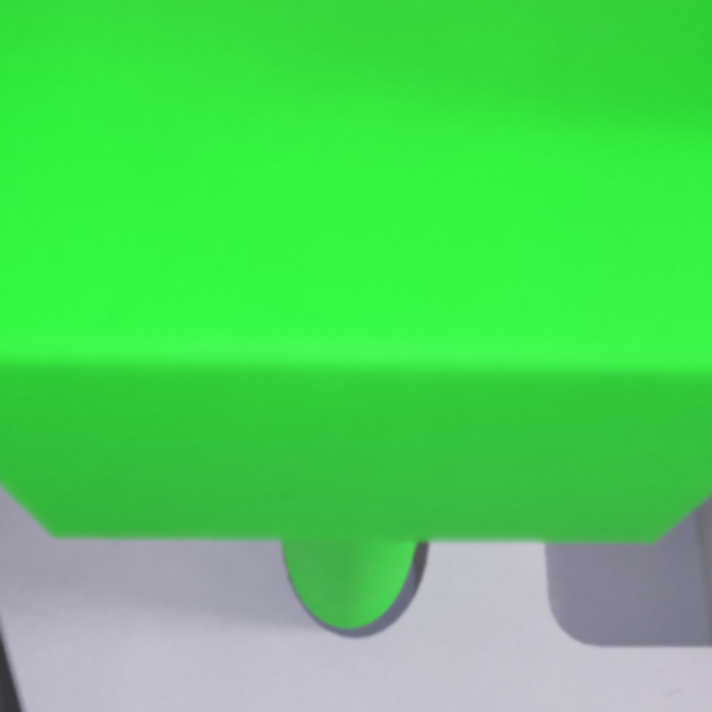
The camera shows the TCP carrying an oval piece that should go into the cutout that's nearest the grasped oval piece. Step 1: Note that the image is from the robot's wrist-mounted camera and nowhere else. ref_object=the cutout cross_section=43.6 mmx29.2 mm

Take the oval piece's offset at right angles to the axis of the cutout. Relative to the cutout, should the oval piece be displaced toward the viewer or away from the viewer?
Away from the viewer

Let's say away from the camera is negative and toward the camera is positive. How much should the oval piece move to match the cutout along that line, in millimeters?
-1.0 mm

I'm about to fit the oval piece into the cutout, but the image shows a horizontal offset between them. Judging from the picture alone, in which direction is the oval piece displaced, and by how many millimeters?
Left, 1.4 mm.
